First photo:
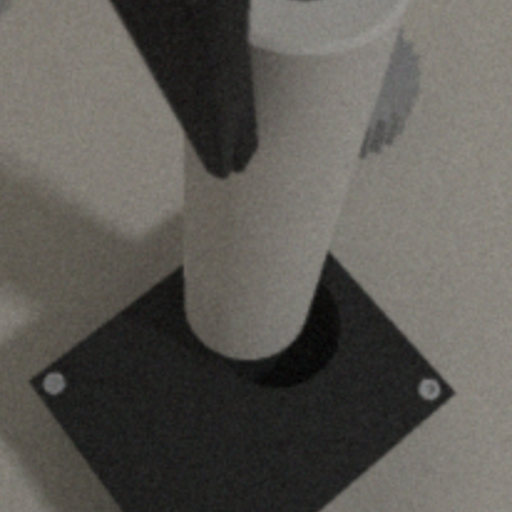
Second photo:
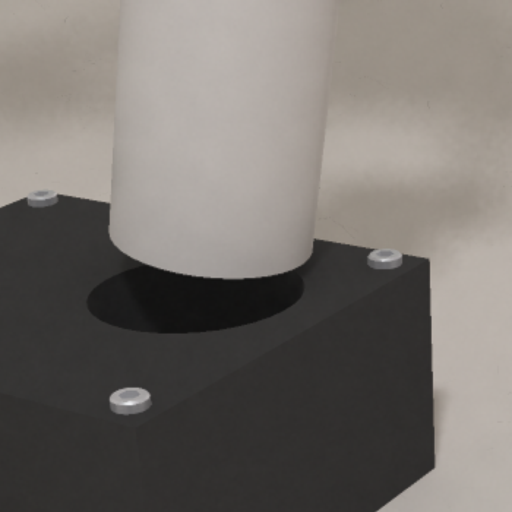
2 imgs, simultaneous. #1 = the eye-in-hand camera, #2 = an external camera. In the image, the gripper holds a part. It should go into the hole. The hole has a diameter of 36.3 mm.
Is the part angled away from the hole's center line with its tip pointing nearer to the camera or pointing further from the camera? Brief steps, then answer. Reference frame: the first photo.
Tip at (246, 301)
50 mm back along its center line: (260, 207)
If it were straight, that would be at (243, 236)
The difference has a component of 30.6 px further from the camera
At about 4.17 px/mm, that's 30.6 / 4.17 = 7.3 mm
Its back end leans asin(7.3 / 50) = 8° that way, so its tip points nearer to the camera
=> nearer

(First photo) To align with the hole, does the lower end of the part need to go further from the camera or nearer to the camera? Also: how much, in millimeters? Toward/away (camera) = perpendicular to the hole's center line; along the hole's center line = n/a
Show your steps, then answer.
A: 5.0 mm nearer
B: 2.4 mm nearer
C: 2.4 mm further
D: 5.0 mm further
The first photo: tip at (246, 301), hole at (276, 324)
The second photo: tip at (211, 238), hole at (195, 292)
Let g be the gap along the axis, d the offset away from the first photo's camera, and s the offset to the right in the first photo
s ≈ -8.8 mm
In the first photo it looks 5.7 mm out along the axis: 0.26 g + 0.96 d + 0.07 s = 5.7
In the second photo it looks 8.8 mm out along the axis: 0.94 g + 0.05 d - 0.34 s = 8.8
Solving: g = 5.9 mm, d = 5.0 mm
=> A

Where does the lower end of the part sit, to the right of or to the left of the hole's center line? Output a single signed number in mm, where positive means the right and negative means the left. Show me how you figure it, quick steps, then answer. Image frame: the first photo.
Tip at (246, 301), hole at (276, 324)
Gap along the axis ≈ 5.9 mm
Pushed straight in, it lands at (246, 307)
Its miss has a component of 30.8 px to the left
Scale that way ≈ 3.49 px/mm
Offset = 30.8 / 3.49 = 8.8 mm
=> -8.8

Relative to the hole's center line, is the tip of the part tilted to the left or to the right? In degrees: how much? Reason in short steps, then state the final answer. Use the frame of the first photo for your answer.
Tip at (246, 301)
50 mm back along its center line: (260, 207)
If it were straight, that would be at (243, 236)
The difference has a component of 16.9 px to the right
At about 4.47 px/mm, that's 16.9 / 4.47 = 3.8 mm
Its back end leans asin(3.8 / 50) = 4° that way, so its tip points to the left
=> left, 4 deg
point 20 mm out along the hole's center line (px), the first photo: (278, 304)
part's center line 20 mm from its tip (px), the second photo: (220, 123)
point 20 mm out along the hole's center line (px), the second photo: (184, 175)
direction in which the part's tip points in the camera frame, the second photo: [-0.11, 0.86, 0.50]
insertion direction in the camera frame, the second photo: [0.05, 0.88, 0.47]
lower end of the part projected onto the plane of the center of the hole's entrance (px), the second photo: (214, 271)

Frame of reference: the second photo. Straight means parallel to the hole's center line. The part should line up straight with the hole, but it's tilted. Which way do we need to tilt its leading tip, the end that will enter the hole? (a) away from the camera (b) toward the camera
b

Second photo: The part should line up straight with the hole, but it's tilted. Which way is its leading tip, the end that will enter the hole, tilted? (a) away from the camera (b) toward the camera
a
